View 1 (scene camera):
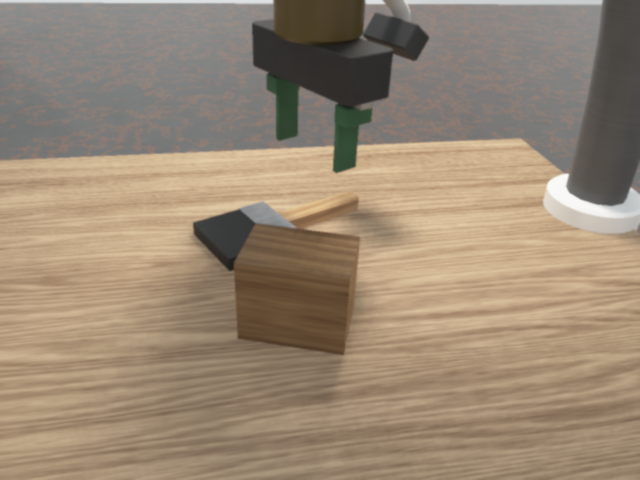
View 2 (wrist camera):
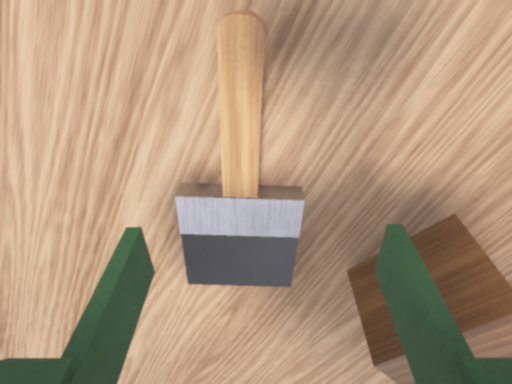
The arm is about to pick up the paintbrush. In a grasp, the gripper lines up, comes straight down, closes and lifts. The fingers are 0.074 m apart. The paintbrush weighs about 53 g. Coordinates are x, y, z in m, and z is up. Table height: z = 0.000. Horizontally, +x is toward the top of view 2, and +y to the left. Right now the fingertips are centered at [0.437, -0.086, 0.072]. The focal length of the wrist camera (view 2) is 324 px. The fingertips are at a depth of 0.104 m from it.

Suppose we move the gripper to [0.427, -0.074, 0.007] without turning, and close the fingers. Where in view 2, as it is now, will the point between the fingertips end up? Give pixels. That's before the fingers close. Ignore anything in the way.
[237, 167]

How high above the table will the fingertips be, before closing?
0.007 m

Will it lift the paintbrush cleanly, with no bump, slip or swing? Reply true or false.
true
